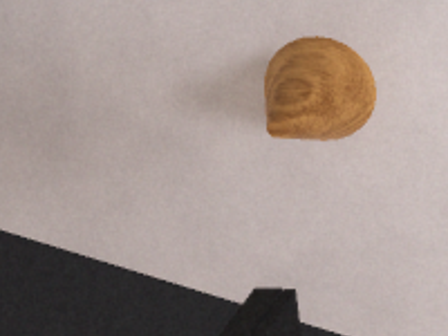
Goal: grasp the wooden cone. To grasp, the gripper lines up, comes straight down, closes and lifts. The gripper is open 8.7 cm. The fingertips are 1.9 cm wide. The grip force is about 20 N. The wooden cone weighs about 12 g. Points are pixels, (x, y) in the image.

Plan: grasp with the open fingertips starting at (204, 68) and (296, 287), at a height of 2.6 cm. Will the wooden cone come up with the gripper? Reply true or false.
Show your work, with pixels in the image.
Way in: clear.
Between the pads: nothing. They close 0.4 cm to the side of it.
Answer: false
